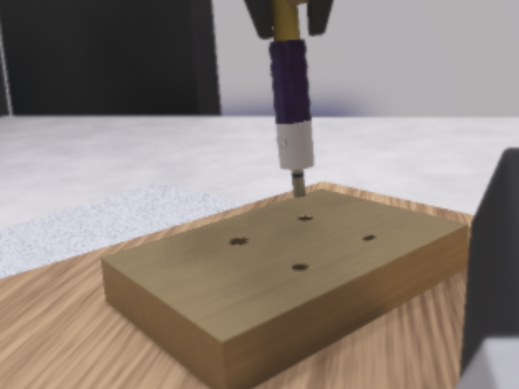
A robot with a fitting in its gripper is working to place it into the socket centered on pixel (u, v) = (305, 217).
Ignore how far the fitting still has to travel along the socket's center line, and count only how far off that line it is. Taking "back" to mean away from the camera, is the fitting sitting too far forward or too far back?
too far back
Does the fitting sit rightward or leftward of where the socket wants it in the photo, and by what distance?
Leftward, 1 mm
